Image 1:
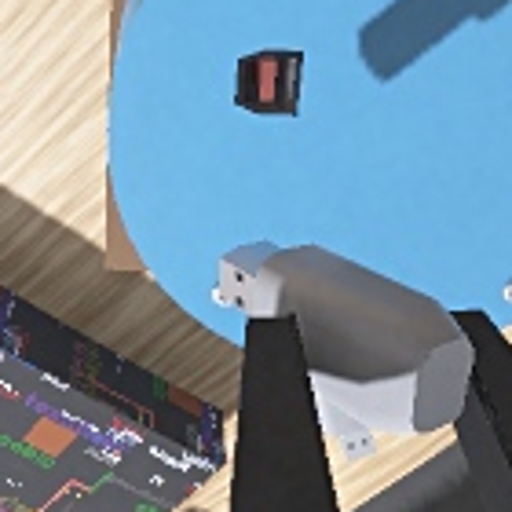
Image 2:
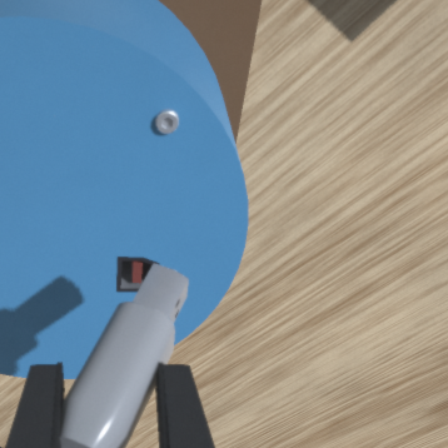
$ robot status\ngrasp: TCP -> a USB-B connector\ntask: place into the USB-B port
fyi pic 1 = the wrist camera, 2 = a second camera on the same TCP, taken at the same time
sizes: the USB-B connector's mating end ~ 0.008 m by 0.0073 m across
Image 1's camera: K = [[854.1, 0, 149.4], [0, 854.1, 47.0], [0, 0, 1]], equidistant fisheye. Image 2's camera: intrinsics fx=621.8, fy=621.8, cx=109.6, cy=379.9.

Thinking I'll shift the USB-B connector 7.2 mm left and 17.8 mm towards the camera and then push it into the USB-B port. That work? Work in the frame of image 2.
Not yet. That move goes the wrong way. Swing the USB-B connector's back end 26.4° right and 10.4° towards the camera, pivoting on its tip. Shift the USB-B connector 7.2 mm left and 17.8 mm away from the camera. Then guide it straight in.
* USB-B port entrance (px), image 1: (268, 82)
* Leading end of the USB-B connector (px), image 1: (241, 271)
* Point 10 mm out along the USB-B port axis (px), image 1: (276, 107)
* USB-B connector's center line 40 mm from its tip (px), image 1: (443, 386)
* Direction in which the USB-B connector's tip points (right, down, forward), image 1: [-0.42, -0.08, 0.90]
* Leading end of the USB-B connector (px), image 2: (170, 281)
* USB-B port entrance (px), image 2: (137, 275)
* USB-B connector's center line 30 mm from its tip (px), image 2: (105, 405)
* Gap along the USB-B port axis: 24.9 mm
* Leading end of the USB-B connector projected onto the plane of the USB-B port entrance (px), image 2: (163, 209)
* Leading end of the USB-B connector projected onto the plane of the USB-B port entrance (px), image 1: (228, 188)
